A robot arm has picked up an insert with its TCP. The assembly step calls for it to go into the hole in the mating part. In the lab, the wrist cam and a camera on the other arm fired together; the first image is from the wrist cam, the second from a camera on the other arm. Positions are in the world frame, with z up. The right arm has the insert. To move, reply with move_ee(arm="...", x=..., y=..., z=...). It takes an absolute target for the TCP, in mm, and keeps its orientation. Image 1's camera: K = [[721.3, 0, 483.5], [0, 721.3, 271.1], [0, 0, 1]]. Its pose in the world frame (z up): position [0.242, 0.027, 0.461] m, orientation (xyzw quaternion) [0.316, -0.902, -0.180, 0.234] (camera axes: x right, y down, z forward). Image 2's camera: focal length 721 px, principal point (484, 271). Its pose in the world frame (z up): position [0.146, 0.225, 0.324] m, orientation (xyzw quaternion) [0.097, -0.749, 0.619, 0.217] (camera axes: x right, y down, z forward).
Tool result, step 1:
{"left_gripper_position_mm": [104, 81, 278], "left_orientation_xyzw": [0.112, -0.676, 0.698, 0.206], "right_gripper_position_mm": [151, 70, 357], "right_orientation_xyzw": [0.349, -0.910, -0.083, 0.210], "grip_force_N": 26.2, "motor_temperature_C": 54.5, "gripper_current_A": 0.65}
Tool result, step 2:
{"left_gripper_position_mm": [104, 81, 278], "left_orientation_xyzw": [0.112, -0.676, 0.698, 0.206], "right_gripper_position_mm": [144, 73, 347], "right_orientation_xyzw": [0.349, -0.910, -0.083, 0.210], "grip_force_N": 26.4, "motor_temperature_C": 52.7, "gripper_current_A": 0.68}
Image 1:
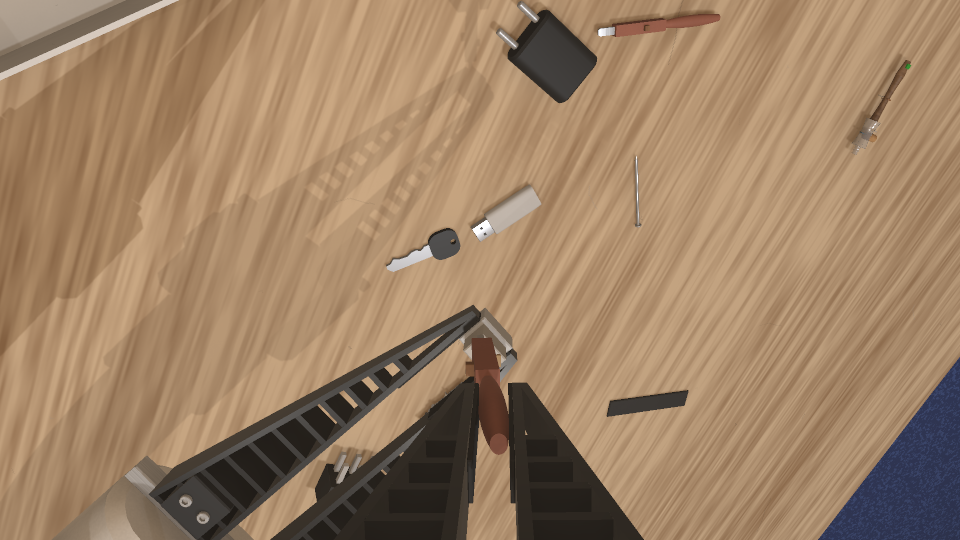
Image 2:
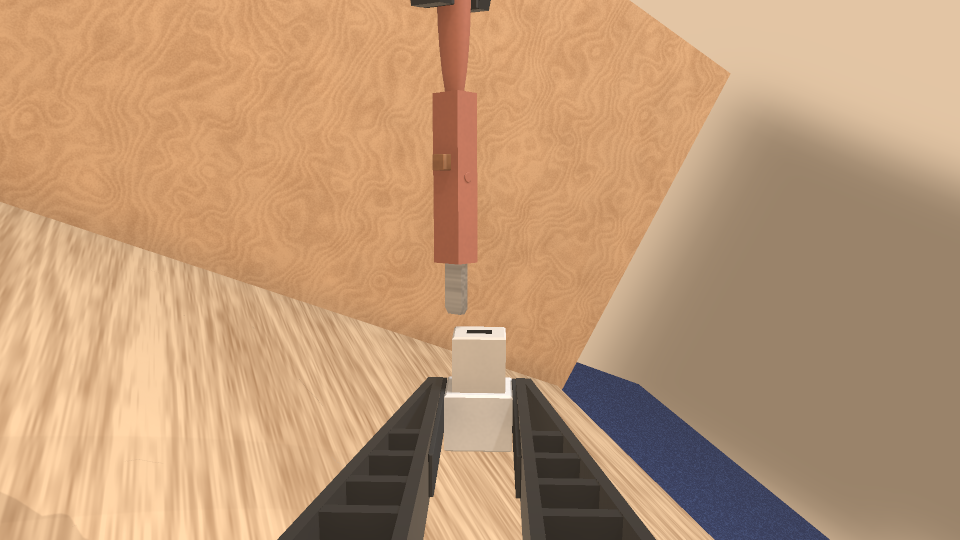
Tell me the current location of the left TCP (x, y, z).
[104, 81, 278]
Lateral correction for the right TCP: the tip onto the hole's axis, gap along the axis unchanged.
move_ee(arm="right", x=140, y=76, z=349)
